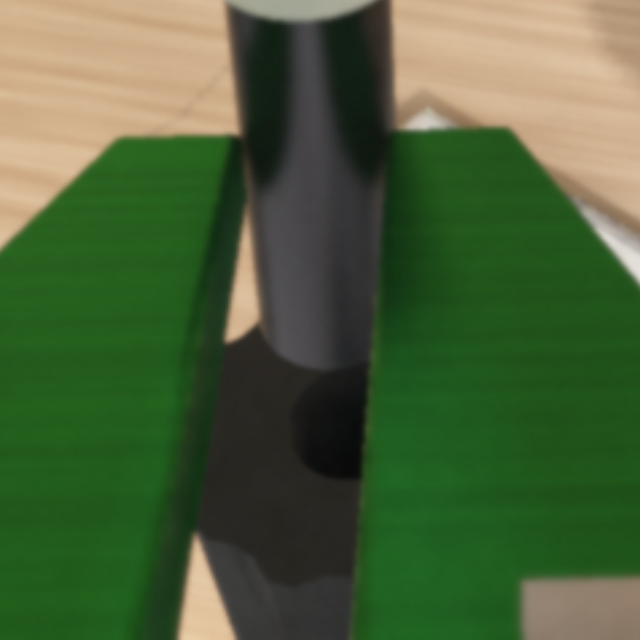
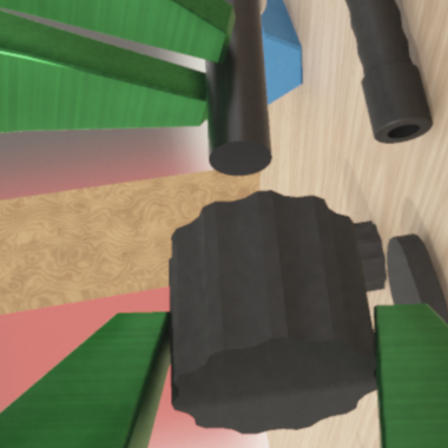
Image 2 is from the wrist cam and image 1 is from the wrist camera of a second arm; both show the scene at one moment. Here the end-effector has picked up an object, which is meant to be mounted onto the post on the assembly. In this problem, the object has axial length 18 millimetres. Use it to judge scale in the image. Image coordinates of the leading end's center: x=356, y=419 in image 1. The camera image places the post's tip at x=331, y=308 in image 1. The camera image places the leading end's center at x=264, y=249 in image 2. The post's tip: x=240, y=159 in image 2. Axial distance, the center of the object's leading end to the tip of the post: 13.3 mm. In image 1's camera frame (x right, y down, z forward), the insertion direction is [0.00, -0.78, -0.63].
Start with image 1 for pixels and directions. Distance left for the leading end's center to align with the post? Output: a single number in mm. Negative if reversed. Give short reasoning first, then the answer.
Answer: Leading end at x=356, y=419, post at x=331, y=308
Gap along the axis ≈ 13.3 mm
Pushed straight on, it lands at x=347, y=279
Its miss has a component of 18.6 px right
Scale that way ≈ 17.92 px/mm
Offset = 18.6 / 17.92 = 1.0 mm
Answer: 1.0
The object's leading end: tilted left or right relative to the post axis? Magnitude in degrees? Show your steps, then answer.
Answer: Leading end at x=356, y=419
10 mm back along its center line: x=381, y=513
If it were straight, that would be at x=362, y=512
The difference has a component of 18.8 px right
At about 15.74 px/mm, that's 18.8 / 15.74 = 1.2 mm
Its tail end leans asin(1.2 / 10) = 7° that way, so its leading end points left
Answer: Left, 7 degrees
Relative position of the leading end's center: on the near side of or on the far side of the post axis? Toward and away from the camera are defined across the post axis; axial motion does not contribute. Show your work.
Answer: Image 1: leading end at x=356, y=419, post at x=331, y=308
Image 2: leading end at x=264, y=249, post at x=240, y=159
Let g be the gap along the axis, d the offset away from image 1's camera, and s the offset to the right in image 1
s ≈ 1.0 mm
In image 1 it looks 6.7 mm out along the axis: 0.61 g - 0.79 d + 0.01 s = 6.7
In image 2 it looks 10.9 mm out along the axis: 0.83 g + 0.19 d - 0.52 s = 10.9
Solving: g = 13.3 mm, d = 1.8 mm
Answer: Far side
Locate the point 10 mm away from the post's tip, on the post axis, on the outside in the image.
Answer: x=339, y=415
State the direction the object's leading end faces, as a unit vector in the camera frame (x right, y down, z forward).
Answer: [-0.12, -0.78, -0.62]
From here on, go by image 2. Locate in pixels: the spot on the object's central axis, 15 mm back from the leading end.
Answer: x=275, y=362
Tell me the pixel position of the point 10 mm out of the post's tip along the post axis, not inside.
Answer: x=244, y=227
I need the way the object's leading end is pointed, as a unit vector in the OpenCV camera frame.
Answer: [-0.15, -0.77, 0.62]
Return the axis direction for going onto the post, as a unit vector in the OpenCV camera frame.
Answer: [-0.12, -0.84, 0.53]
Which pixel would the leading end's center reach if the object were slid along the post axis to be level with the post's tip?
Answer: x=257, y=156
